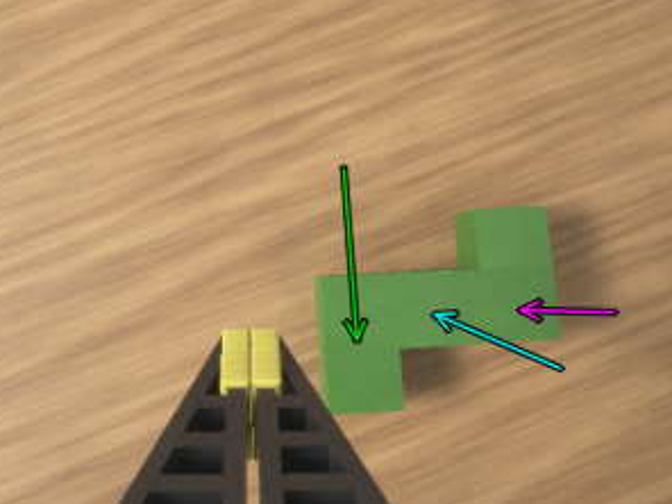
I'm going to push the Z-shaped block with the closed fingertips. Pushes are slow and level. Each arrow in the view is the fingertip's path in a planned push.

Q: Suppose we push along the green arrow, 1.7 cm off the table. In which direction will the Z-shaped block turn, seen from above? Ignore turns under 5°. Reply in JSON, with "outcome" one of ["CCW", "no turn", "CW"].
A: {"outcome": "CCW"}
